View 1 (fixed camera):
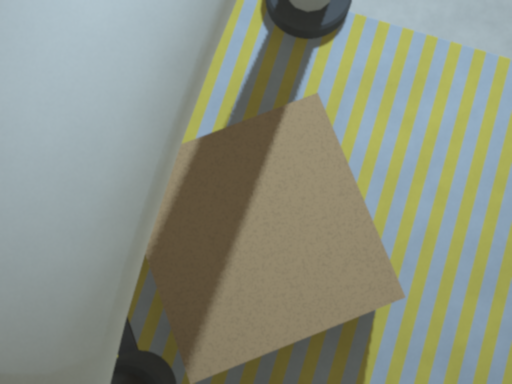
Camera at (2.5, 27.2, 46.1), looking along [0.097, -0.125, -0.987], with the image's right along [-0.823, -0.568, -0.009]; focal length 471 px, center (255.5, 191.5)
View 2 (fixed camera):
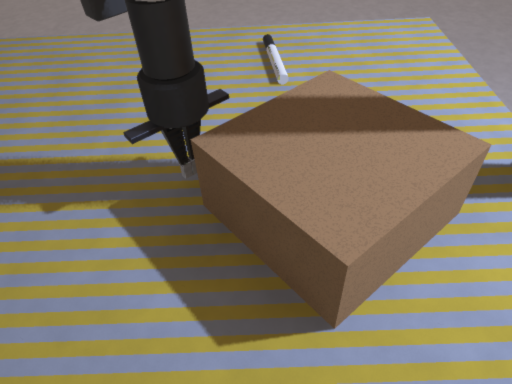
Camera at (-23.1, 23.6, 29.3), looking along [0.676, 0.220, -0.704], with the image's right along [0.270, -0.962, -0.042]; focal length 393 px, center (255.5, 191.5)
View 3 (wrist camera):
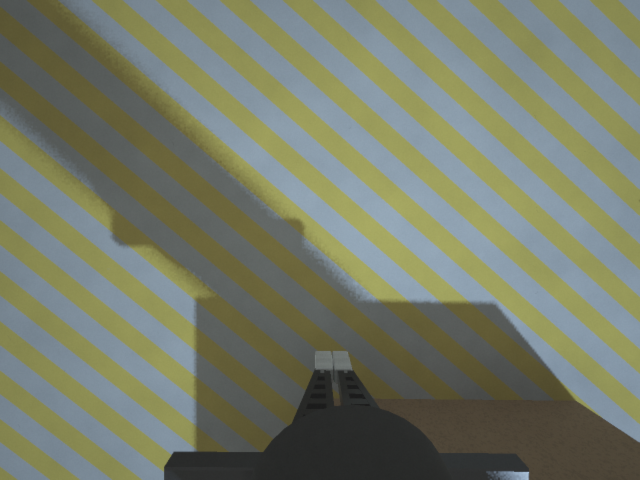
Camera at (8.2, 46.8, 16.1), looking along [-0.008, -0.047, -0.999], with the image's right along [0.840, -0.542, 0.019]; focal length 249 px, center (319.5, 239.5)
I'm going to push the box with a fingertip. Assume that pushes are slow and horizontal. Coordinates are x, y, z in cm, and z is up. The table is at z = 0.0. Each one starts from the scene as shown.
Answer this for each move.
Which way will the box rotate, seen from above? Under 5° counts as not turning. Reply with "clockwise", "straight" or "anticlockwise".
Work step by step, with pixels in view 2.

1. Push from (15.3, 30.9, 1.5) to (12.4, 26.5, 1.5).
Center of mass: (331, 178)
Path: (293, 126) to (326, 146)
Looking along the push, its line passes 5.9 cm left of the center of mass.
Pushing on the left turns it clockwise.
Answer: clockwise

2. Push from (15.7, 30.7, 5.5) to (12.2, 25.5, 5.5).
Center of mass: (331, 178)
Path: (296, 96) to (338, 118)
Looking along the push, its line passes 6.3 cm left of the center of mass.
Pushing on the left turns it clockwise.
Answer: clockwise
